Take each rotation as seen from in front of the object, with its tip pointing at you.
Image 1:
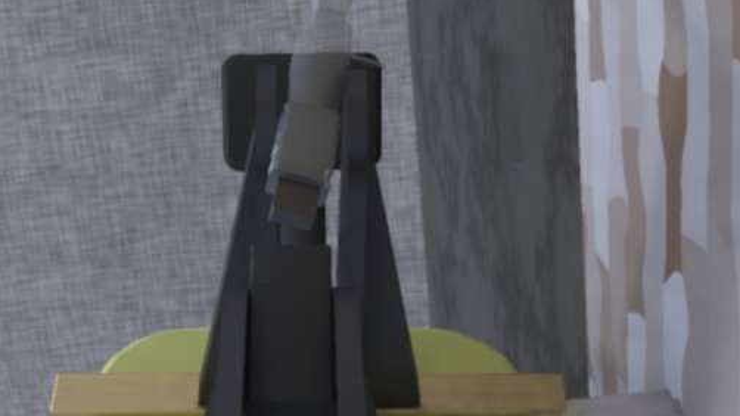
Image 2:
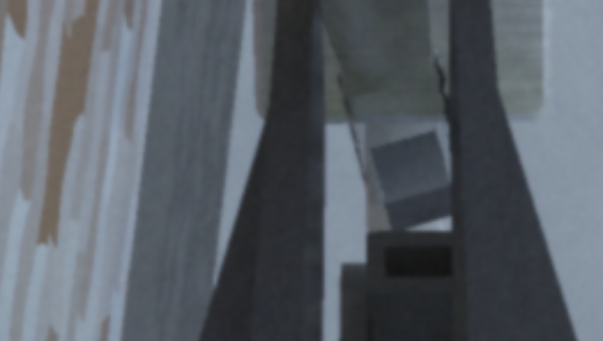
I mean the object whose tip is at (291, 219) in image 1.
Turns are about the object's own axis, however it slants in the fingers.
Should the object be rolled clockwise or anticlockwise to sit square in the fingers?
Anticlockwise

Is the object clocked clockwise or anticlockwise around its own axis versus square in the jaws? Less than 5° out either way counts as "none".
Clockwise

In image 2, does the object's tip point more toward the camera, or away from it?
Away
